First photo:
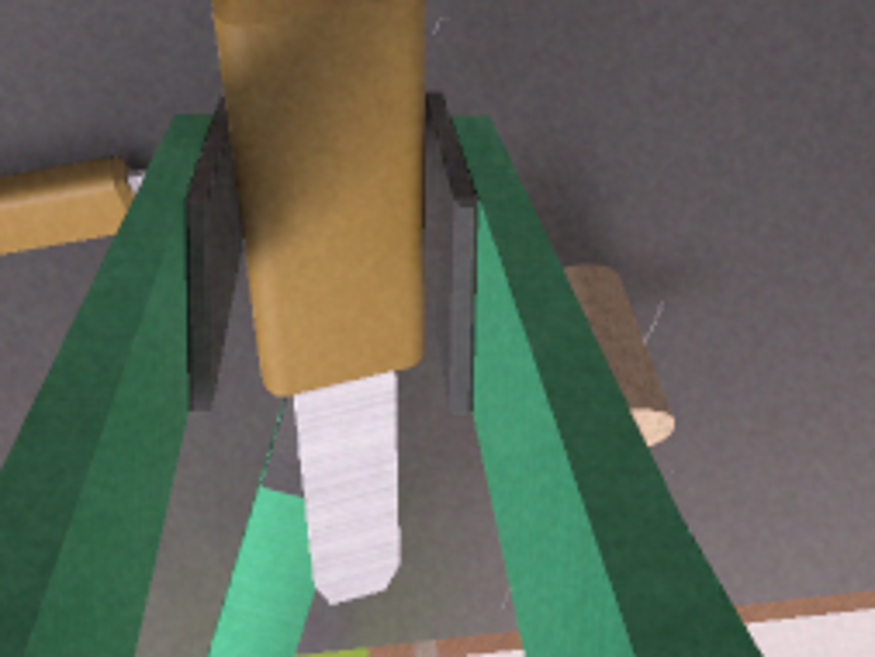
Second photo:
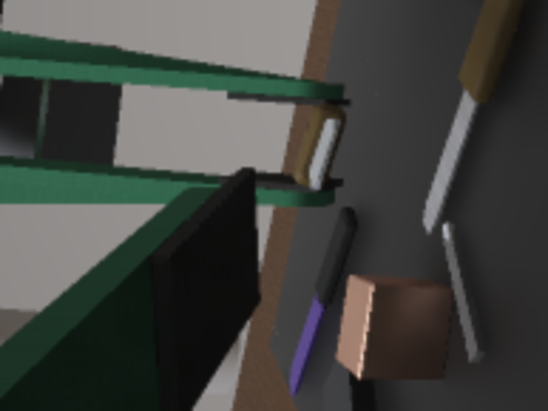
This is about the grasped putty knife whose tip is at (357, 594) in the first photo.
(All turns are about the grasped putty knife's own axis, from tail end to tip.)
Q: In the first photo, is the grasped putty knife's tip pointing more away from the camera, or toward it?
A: away
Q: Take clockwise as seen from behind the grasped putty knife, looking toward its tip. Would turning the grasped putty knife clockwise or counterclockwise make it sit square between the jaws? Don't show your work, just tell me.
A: clockwise
